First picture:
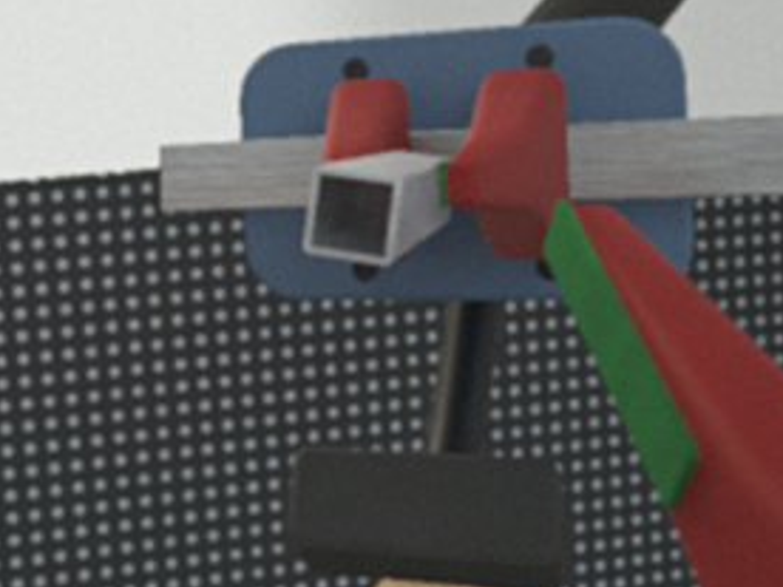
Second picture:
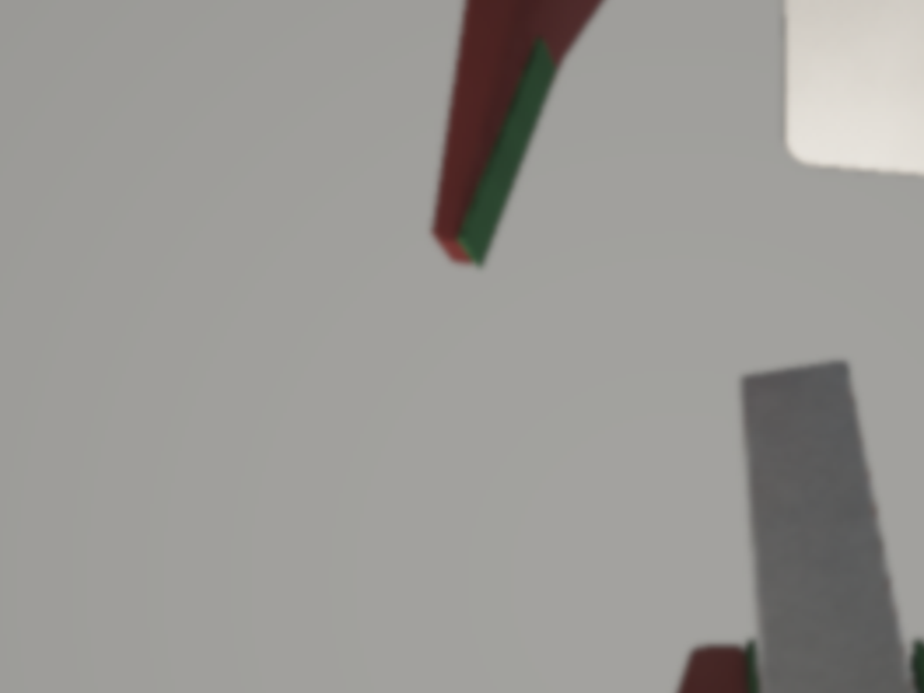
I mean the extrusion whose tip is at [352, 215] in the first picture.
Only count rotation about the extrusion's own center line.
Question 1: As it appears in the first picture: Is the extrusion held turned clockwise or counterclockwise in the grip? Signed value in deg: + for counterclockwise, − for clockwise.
-10
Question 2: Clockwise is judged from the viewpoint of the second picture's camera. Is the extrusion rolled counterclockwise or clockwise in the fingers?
Counterclockwise
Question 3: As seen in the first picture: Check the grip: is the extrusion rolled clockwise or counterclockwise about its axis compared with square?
Clockwise
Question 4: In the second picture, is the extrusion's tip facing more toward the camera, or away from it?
Away
